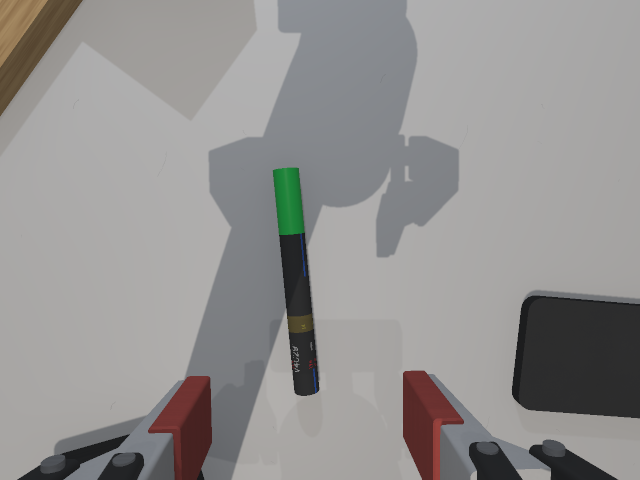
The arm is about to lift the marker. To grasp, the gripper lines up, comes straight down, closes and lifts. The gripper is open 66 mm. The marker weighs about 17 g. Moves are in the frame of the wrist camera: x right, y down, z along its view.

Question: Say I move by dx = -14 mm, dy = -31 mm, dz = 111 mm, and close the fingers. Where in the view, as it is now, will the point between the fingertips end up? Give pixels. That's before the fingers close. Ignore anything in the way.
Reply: [289, 283]

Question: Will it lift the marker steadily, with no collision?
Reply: No.

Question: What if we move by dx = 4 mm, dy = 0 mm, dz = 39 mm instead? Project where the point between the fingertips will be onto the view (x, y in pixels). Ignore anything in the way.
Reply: [319, 371]

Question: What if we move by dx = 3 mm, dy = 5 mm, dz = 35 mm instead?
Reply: [317, 386]

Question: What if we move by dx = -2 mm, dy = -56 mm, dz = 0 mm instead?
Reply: [302, 245]

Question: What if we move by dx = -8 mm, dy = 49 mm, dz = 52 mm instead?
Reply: [293, 469]
